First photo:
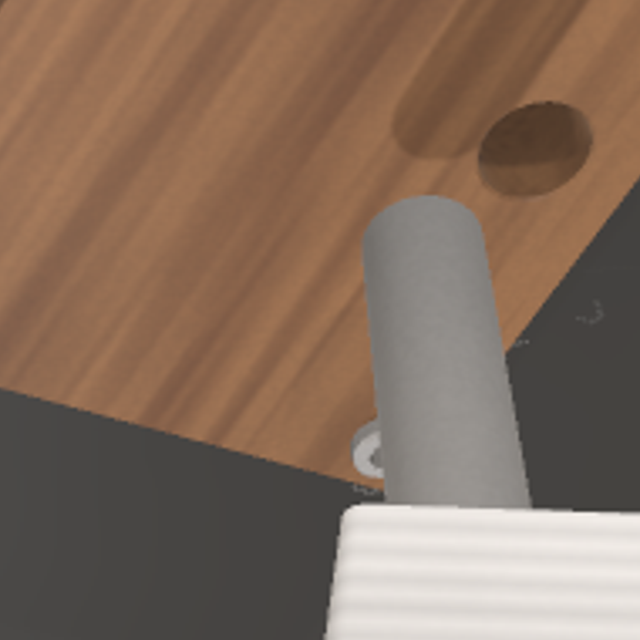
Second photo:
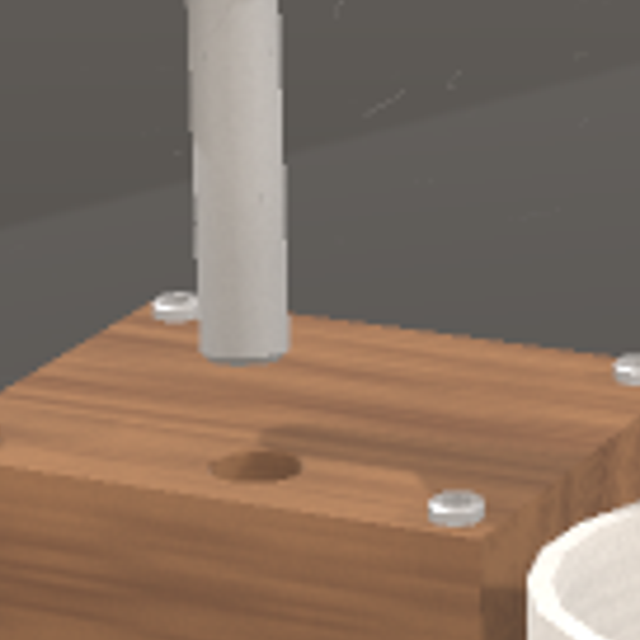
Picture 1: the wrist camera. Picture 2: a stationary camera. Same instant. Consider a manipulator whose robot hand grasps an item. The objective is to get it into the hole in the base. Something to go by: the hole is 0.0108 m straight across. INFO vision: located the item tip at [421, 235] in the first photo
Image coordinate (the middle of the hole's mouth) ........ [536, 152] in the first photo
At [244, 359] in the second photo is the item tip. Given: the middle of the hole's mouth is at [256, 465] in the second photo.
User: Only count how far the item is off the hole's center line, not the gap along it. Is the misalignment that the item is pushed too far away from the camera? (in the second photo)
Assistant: Yes
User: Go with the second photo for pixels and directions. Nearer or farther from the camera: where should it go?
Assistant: nearer
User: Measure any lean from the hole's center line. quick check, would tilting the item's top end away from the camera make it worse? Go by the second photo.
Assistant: yes
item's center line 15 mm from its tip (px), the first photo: [438, 359]
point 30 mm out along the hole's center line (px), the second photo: [247, 212]
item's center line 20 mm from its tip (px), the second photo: [239, 186]
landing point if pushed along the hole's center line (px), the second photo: [247, 428]
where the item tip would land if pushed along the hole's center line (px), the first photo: [400, 173]
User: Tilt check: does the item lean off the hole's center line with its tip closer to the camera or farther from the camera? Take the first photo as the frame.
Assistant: farther
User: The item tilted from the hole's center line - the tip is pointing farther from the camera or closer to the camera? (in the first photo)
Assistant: farther
